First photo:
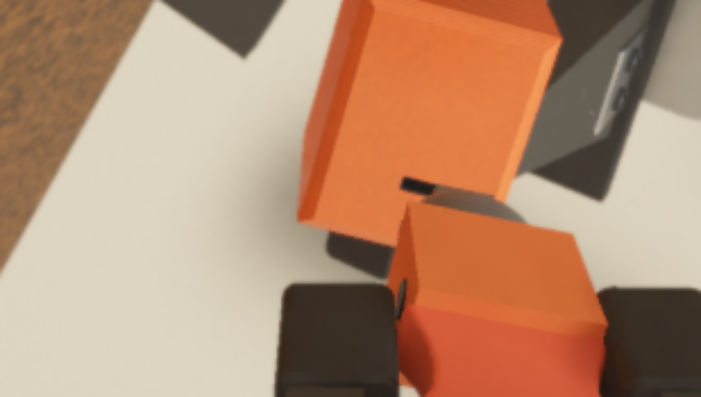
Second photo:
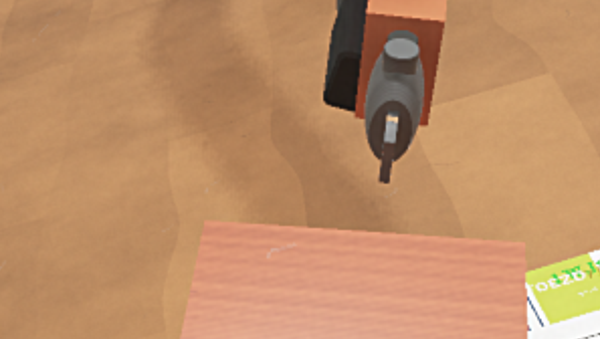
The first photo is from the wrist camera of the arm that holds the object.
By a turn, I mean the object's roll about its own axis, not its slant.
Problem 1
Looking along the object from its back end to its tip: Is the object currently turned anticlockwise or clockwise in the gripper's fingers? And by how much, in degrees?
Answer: 12° clockwise
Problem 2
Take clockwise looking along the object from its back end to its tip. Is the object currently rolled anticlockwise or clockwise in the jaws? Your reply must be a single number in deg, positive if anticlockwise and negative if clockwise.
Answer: -12
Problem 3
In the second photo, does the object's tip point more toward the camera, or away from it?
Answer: Toward
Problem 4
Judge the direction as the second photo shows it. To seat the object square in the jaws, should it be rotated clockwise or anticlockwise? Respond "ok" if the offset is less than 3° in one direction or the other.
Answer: Clockwise
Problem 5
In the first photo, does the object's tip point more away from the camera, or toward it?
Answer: Away
